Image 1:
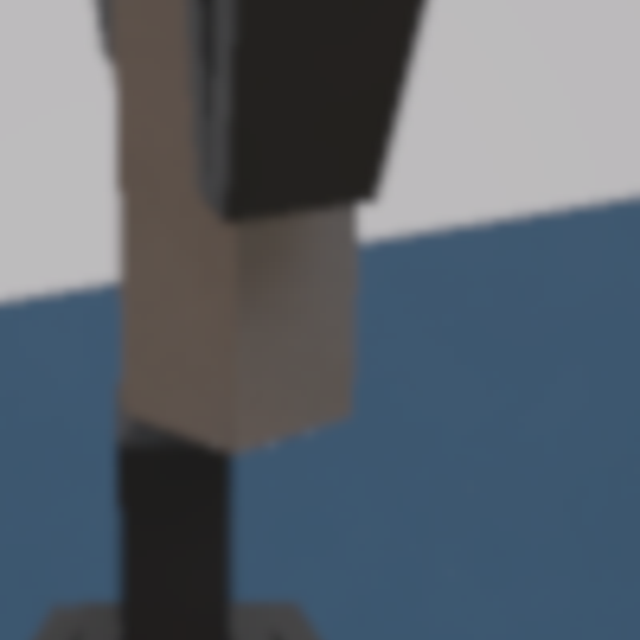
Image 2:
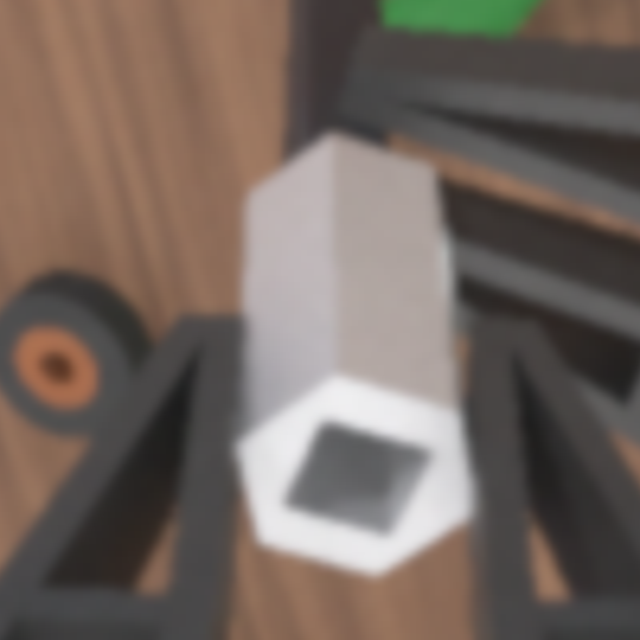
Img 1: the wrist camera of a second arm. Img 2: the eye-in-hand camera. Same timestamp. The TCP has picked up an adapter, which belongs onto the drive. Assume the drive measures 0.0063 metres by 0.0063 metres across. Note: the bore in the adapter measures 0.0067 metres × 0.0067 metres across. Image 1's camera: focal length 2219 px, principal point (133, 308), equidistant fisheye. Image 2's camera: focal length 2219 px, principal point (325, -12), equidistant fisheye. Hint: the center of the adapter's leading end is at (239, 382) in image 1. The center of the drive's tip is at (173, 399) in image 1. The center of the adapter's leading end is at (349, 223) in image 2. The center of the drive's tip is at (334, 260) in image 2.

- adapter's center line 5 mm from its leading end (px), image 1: (239, 304)
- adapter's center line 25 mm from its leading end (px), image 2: (356, 455)
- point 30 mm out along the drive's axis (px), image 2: (335, 544)
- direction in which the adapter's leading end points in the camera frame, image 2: [-0.01, -0.42, 0.91]
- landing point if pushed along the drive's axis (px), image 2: (349, 216)
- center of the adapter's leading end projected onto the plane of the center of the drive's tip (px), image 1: (239, 397)
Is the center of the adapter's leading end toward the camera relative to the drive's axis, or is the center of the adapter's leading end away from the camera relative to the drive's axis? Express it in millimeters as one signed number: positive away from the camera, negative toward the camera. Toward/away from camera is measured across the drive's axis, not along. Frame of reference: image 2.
-3.4
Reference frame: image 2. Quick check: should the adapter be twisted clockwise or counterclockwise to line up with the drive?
counterclockwise
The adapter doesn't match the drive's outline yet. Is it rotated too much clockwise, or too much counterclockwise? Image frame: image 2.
It's rotated too much clockwise.
